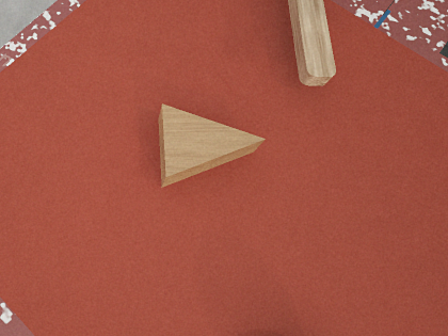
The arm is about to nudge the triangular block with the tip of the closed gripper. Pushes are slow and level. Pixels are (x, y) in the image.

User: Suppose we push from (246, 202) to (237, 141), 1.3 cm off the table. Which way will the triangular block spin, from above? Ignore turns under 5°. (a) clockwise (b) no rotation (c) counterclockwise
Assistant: c
